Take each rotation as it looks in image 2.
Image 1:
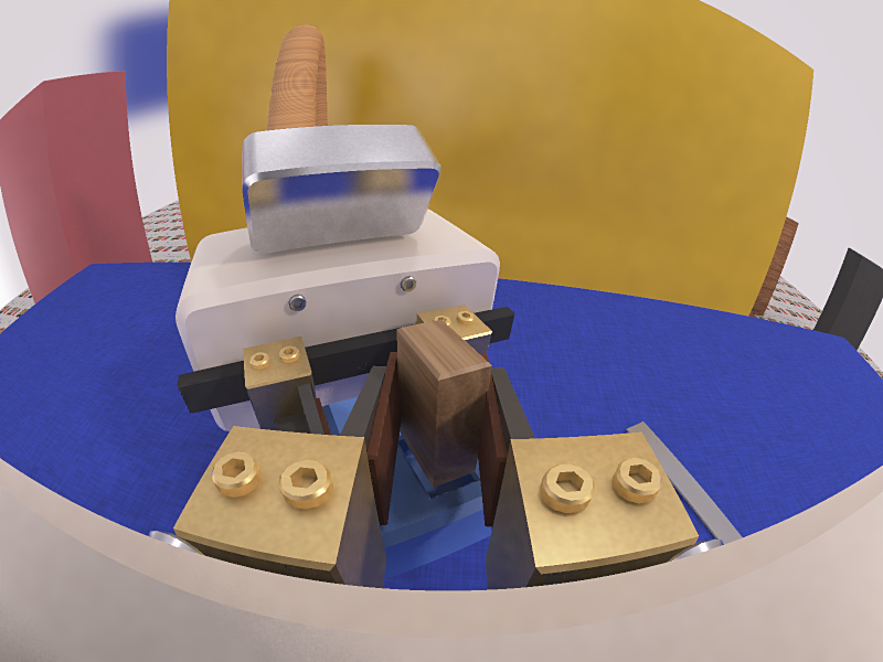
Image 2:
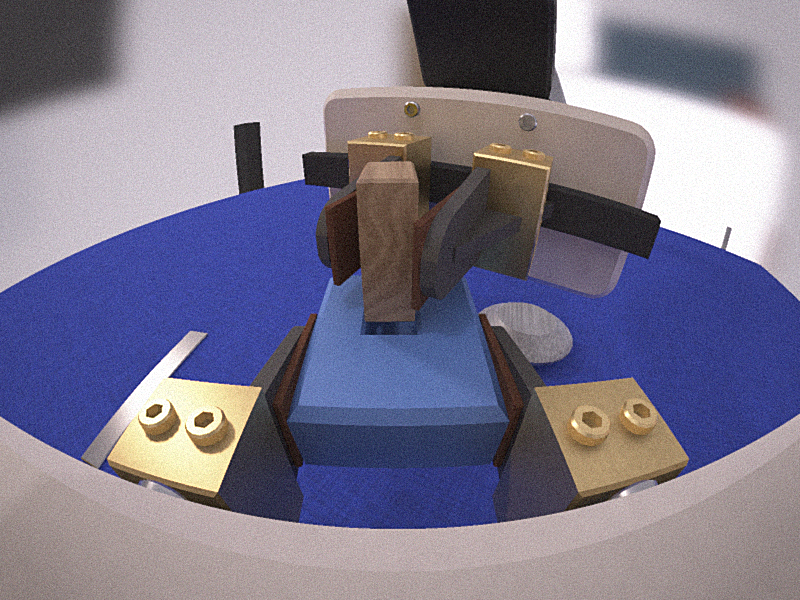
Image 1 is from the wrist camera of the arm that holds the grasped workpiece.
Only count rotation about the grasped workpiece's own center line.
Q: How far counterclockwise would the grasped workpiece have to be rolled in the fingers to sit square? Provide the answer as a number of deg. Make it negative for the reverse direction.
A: -27
